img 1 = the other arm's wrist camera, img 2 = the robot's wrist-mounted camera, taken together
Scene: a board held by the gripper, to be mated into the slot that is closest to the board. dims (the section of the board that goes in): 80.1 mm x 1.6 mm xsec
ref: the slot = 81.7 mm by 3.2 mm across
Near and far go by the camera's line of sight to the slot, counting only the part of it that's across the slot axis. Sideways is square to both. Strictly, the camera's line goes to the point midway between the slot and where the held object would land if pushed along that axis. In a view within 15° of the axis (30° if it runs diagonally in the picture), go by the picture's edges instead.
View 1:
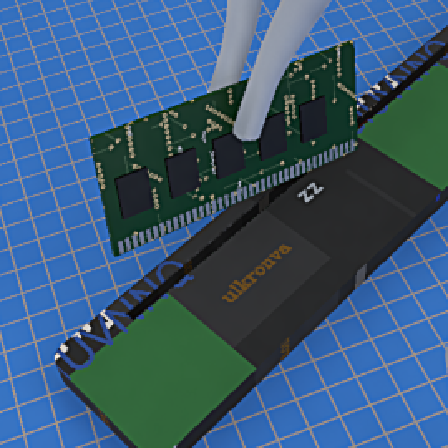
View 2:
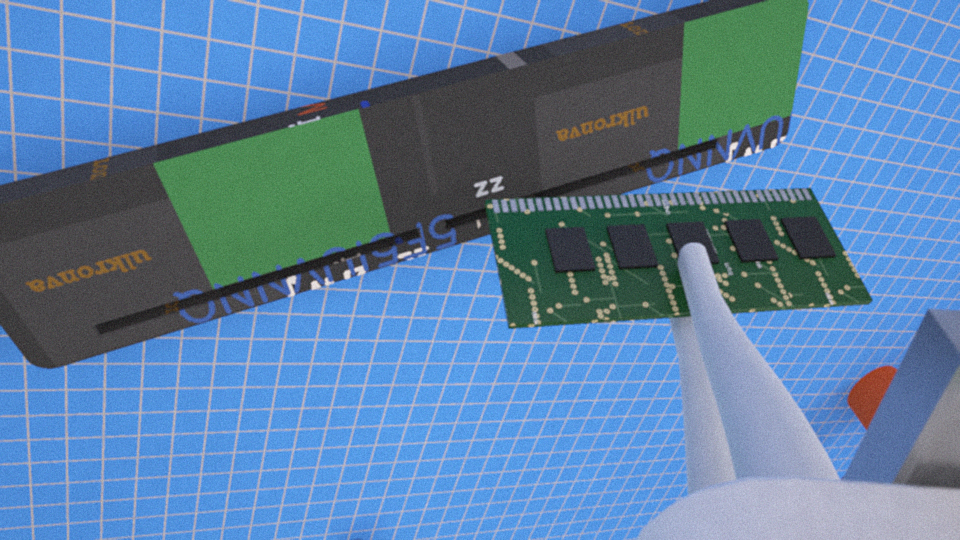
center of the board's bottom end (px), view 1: (244, 198)
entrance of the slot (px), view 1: (230, 231)
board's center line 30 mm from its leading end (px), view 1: (233, 97)
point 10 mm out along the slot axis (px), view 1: (228, 211)
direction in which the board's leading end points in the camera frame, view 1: [0.10, 0.86, 0.51]
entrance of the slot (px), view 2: (586, 183)
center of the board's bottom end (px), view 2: (653, 195)
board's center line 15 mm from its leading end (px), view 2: (672, 245)
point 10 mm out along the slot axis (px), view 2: (603, 200)
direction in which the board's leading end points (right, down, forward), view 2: [-0.14, -0.80, 0.58]
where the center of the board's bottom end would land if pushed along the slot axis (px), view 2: (598, 143)
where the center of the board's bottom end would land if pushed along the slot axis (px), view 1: (248, 258)
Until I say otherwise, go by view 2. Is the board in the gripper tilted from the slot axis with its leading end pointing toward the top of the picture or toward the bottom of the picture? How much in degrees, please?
up, 20 degrees
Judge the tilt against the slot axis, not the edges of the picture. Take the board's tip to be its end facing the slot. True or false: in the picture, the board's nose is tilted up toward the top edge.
True
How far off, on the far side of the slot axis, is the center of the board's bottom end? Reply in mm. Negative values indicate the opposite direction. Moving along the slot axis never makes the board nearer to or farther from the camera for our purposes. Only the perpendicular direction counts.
-6.9
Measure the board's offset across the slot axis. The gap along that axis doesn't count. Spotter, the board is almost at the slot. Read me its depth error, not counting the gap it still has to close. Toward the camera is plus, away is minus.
+6.9 mm
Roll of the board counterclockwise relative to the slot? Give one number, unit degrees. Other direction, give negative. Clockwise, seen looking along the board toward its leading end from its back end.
-9
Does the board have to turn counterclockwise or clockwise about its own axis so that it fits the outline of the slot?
counterclockwise
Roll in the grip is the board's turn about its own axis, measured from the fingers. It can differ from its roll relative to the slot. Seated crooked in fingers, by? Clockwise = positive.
+2°
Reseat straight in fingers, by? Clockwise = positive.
-2°
